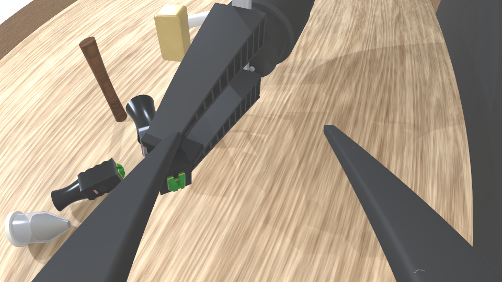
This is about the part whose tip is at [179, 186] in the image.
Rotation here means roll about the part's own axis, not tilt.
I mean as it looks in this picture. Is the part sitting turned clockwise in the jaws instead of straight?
yes
